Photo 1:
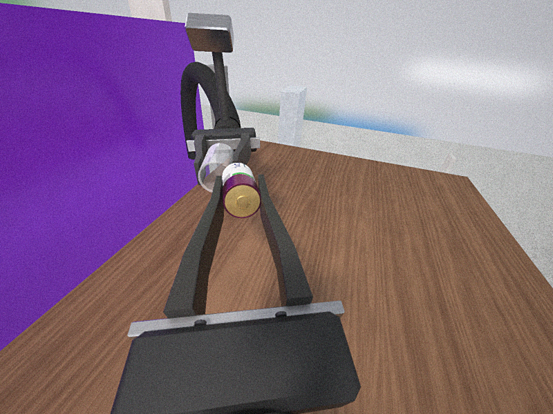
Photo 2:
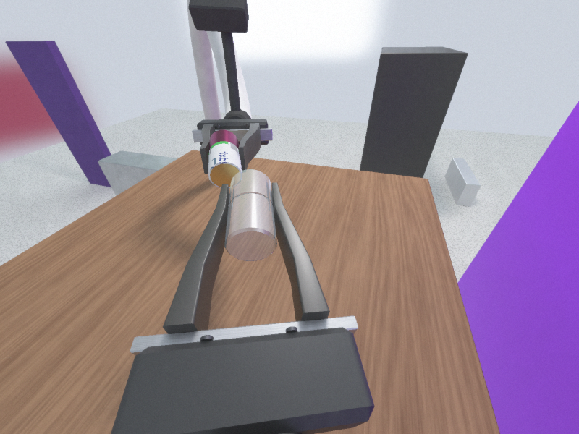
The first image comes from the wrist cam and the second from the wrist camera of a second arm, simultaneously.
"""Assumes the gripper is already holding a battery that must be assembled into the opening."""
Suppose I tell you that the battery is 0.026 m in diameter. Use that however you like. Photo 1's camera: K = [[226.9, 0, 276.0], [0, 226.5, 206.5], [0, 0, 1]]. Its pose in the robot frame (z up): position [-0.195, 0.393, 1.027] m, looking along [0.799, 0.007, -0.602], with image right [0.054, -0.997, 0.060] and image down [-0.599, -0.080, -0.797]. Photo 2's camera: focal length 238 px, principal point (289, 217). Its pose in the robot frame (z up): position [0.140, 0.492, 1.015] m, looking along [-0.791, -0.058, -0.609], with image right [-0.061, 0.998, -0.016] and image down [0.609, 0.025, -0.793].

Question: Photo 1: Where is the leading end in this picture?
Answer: (237, 177)

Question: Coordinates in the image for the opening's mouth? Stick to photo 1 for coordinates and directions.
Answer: (216, 178)

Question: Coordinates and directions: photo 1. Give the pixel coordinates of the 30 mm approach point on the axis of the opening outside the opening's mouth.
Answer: (212, 193)

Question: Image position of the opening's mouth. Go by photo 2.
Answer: (251, 186)

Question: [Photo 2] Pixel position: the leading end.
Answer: (225, 176)

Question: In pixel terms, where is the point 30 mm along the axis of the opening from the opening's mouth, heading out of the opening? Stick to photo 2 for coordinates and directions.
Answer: (251, 165)

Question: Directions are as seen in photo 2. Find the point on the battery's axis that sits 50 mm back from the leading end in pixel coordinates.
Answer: (224, 142)

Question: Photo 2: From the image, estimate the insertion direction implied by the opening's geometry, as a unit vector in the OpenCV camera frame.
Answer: [0.12, 0.69, -0.71]

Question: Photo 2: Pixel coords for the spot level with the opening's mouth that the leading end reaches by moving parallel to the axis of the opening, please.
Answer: (224, 183)

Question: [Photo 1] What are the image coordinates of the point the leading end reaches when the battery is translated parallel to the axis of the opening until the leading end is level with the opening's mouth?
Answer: (237, 173)

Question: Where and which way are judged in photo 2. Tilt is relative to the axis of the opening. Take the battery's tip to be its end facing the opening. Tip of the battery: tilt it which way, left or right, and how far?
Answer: 6° to the left

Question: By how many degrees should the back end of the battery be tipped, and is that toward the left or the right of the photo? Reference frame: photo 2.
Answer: 6°, toward the right.

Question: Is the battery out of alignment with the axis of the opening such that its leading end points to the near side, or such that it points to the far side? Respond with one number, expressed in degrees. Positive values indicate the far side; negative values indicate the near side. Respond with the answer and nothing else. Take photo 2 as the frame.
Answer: 3

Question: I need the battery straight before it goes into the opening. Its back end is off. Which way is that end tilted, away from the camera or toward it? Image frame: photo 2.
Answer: Toward the camera.

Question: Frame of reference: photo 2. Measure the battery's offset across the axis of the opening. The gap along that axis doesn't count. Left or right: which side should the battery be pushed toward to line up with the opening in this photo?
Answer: right

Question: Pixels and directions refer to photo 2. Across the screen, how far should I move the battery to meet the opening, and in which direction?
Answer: 20.0 mm to the right

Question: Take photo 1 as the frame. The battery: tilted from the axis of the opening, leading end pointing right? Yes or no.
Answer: No
